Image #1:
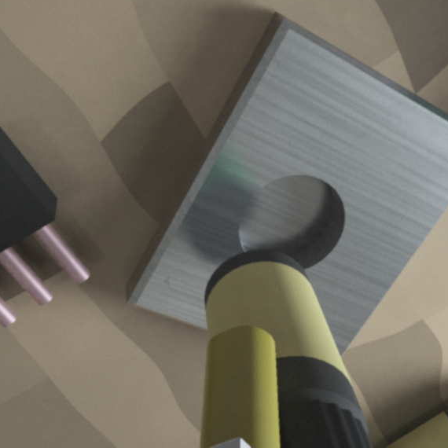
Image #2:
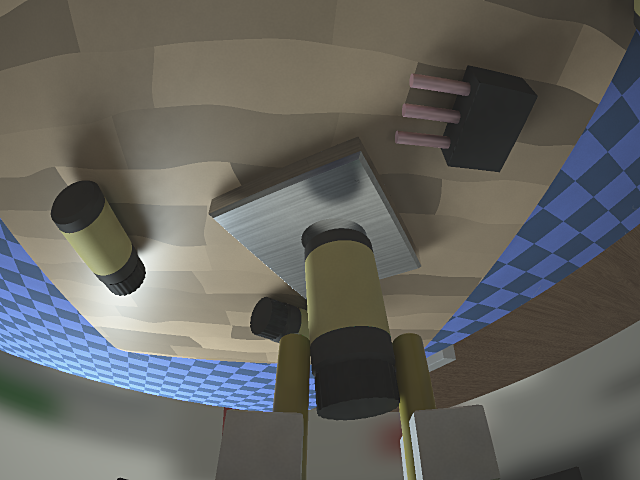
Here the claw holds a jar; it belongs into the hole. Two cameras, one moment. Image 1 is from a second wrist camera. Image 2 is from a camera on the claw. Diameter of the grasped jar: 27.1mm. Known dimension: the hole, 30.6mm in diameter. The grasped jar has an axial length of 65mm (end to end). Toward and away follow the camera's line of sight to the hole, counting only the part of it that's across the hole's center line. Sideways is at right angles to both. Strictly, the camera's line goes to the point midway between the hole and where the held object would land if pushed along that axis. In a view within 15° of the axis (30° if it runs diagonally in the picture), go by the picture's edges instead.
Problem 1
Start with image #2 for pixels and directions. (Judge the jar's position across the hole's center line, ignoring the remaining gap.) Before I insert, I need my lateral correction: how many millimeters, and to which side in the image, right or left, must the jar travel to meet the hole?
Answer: 1.4 mm, left

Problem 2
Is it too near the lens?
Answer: Yes

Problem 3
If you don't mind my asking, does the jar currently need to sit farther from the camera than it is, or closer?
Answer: farther

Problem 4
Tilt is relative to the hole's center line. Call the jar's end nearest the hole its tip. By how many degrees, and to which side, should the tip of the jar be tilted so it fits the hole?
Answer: 3.4° to the right

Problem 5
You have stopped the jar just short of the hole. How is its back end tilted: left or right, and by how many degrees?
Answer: Right, 3.4°

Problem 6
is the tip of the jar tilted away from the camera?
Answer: yes

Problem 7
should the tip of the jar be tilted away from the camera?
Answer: no

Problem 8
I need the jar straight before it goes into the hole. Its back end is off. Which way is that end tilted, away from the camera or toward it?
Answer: Toward the camera.
